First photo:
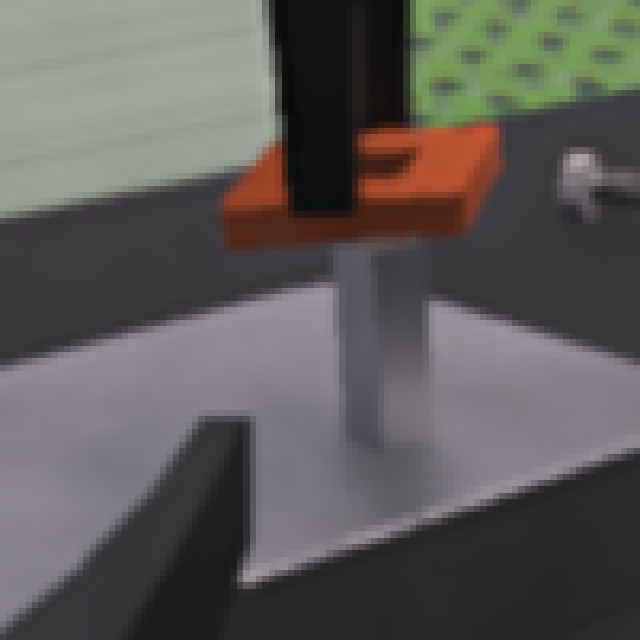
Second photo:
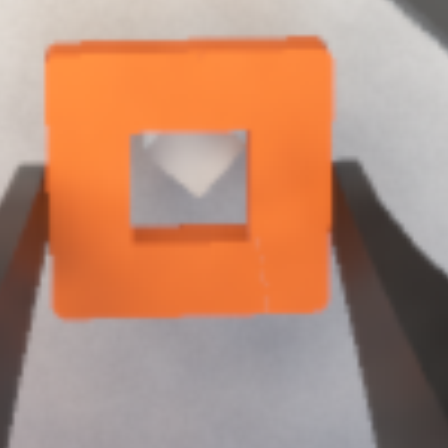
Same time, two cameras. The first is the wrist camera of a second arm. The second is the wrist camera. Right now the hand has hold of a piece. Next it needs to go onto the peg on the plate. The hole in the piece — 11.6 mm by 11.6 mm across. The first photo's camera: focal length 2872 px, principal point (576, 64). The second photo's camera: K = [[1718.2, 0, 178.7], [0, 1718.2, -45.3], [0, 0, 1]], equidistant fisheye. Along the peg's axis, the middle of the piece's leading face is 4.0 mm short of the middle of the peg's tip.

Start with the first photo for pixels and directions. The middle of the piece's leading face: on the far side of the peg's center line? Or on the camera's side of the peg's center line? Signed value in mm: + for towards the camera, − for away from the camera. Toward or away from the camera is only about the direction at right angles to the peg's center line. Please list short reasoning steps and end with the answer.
The first photo: leading end at (367, 205), peg at (378, 241)
The second photo: leading end at (187, 171), peg at (195, 148)
Let g be the gap along the axis, d the offset away from the first photo's camera, and s the offset to the right in the first photo
s ≈ -1.0 mm
In the first photo it looks 4.1 mm out along the axis: 0.96 g + 0.27 d = 4.1
In the second photo it looks -0.9 mm across the axis (right is positive): -0.99 d - 0.15 s = -0.9
Solving: g = 4.0 mm, d = 1.1 mm
Final answer: -1.1
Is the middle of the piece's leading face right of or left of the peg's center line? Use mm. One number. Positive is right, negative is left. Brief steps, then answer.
Leading end at (367, 205), peg at (378, 241)
Gap along the axis ≈ 4.0 mm
Pushed straight on, it lands at (369, 239)
Its miss has a component of 8.4 px left
Scale that way ≈ 8.74 px/mm
Offset = 8.4 / 8.74 = 1.0 mm
Final answer: -1.0
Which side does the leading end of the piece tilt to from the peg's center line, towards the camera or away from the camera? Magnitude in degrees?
Away, 2°
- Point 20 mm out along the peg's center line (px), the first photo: (368, 71)
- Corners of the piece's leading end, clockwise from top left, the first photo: (278, 178), (503, 163), (466, 235), (222, 251)
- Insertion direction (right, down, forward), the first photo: [0.04, 0.98, 0.21]
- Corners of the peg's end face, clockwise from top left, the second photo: (191, 97), (247, 144), (199, 198), (142, 152)
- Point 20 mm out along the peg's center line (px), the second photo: (199, 210)
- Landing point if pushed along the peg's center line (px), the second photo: (187, 159)
